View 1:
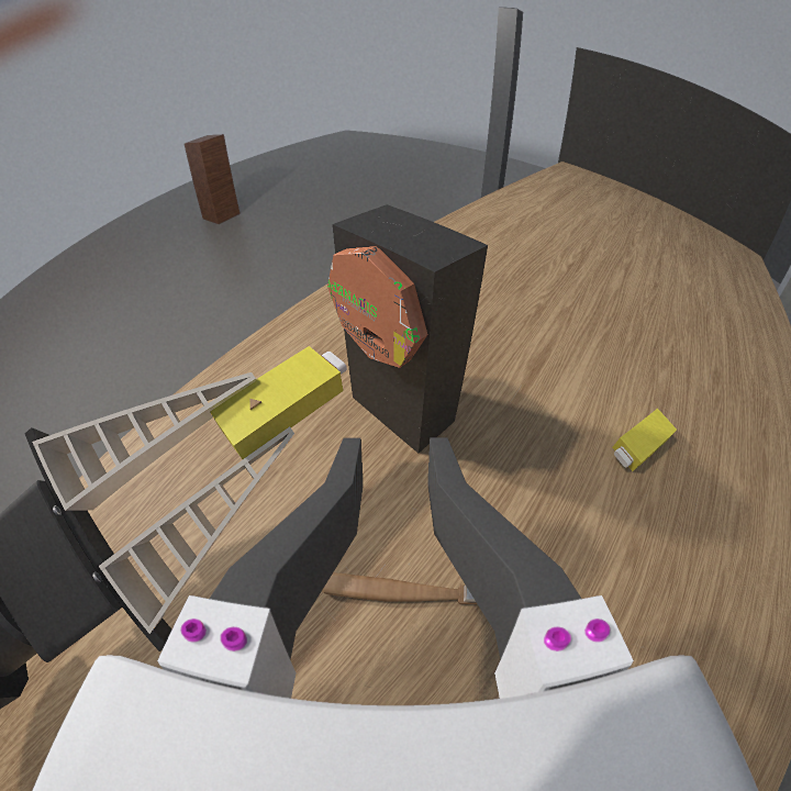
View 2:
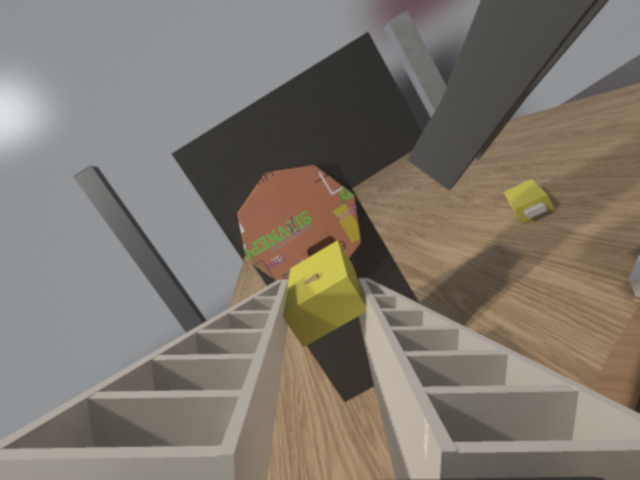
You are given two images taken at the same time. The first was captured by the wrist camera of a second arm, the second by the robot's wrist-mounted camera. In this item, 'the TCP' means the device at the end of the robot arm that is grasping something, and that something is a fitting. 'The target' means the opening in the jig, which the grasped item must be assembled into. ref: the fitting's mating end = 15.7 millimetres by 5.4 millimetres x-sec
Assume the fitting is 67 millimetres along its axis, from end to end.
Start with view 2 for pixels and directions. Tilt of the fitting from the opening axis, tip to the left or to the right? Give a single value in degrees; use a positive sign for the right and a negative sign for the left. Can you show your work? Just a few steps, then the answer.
Tip at (321,262)
50 mm back along its center line: (323,295)
If it were straight, that would be at (323,295)
The difference has a component of 0.4 px to the right
At about 2.68 px/mm, that's 0.4 / 2.68 = 0.1 mm
Its rear end leans asin(0.1 / 50) = 0° that way
So: 0
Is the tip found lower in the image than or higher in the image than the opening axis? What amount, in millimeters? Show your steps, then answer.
Tip at (321,262), opening at (321,247)
Gap along the axis ≈ 23.2 mm
Pushed straight in, it lands at (320,252)
Its miss has a component of 4.9 px toward the bottom of the picture
Scale that way ≈ 1.8 px/mm
Offset = 4.9 / 1.8 = 2.7 mm
So: lower, 2.7 mm
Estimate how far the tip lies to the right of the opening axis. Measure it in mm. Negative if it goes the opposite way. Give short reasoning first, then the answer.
Tip at (321,262), opening at (321,247)
Gap along the axis ≈ 23.2 mm
Pushed straight in, it lands at (320,252)
Its miss has a component of 0.6 px to the left
Scale that way ≈ 1.84 px/mm
Offset = 0.6 / 1.84 = 0.3 mm
So: -0.3
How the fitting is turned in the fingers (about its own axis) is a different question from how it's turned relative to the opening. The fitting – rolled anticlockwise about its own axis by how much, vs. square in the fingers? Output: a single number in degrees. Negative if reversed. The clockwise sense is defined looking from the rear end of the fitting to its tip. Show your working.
Across its tip, its midline runs from (308,270) to (334,254)
Square in the fingers, that would run from (306,262) to (336,262)
So it's rolled about 31° anticlockwise
So: 31
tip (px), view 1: (337,360)
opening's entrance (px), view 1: (373,337)
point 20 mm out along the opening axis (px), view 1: (344,356)
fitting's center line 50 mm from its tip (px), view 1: (255,415)
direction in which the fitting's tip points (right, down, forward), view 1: [0.71, -0.54, 0.45]
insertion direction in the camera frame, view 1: [0.71, -0.54, 0.45]
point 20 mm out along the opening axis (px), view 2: (322,255)
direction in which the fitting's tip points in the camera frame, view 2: [0.00, -0.21, 0.98]
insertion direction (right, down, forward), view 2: [0.00, -0.21, 0.98]
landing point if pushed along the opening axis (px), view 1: (371,339)
